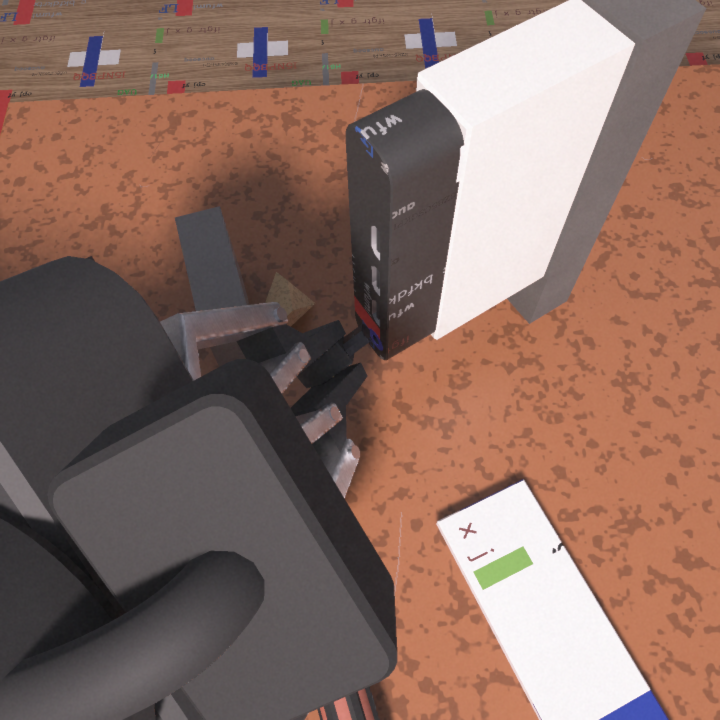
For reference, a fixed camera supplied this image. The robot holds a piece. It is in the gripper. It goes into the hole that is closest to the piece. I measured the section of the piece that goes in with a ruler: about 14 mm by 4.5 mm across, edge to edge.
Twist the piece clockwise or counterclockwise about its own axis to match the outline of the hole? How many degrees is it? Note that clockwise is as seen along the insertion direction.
Counterclockwise, 37.1°
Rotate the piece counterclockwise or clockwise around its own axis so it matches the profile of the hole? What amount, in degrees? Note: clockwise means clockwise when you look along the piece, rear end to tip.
Counterclockwise, 37.1°
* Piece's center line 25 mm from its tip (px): (312, 371)
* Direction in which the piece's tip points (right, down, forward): [0.79, -0.57, -0.22]
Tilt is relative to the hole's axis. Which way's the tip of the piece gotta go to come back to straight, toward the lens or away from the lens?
Away
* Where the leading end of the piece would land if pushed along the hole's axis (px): (384, 321)
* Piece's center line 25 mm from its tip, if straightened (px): (306, 366)
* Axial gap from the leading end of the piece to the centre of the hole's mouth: 7.7 mm
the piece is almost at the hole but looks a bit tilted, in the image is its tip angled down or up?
its tip is angled up.
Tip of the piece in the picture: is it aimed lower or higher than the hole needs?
higher
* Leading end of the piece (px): (366, 331)
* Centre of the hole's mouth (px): (375, 311)
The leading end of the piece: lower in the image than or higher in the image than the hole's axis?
Lower
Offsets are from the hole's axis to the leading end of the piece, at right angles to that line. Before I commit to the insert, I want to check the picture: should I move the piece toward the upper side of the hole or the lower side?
Move it toward the upper side in the picture.
